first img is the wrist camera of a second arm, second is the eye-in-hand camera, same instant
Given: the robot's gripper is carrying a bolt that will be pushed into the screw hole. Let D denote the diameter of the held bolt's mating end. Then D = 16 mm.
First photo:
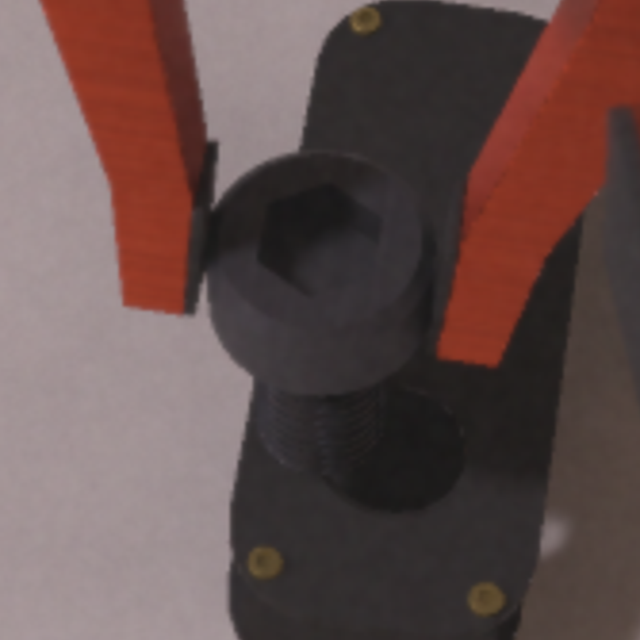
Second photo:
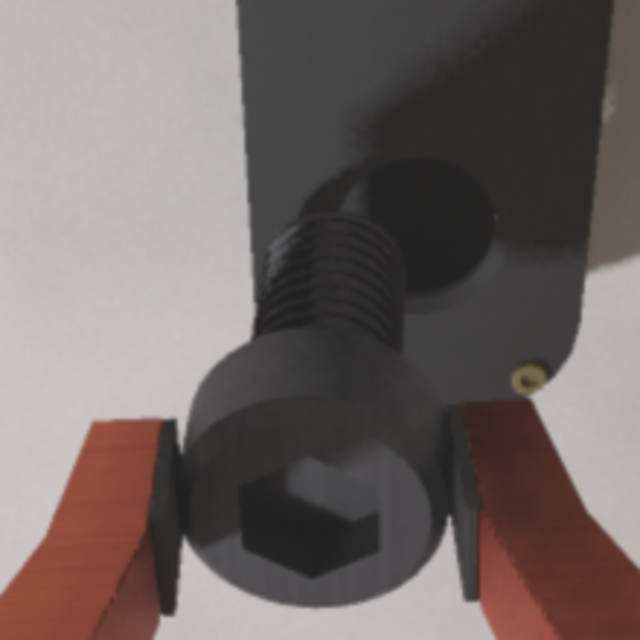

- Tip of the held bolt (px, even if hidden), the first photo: [321, 420]
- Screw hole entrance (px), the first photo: [395, 443]
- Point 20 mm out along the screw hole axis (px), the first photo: [406, 365]
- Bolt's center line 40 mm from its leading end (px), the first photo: [319, 248]
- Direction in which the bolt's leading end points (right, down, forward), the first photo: [0.03, 0.47, 0.88]
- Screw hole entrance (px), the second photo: [416, 236]
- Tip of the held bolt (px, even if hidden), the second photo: [333, 271]
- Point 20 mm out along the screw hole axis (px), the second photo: [423, 337]
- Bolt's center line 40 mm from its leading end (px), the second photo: [311, 507]
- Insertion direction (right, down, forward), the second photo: [0.02, -0.67, 0.74]
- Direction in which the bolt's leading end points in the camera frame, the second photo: [0.07, -0.67, 0.74]
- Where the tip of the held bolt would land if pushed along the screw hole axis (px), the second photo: [333, 246]
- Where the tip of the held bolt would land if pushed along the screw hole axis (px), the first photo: [319, 439]

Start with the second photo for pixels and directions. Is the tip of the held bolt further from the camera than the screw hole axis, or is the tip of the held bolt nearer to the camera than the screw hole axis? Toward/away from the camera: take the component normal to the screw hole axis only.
Further

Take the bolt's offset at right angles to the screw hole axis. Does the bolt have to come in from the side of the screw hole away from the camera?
Yes

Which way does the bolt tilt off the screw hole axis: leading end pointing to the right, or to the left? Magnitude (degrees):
Right, 3°

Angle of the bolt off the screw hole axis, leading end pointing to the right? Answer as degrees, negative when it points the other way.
3

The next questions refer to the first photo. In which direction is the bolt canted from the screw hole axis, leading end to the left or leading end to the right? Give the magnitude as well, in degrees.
Right, 3°
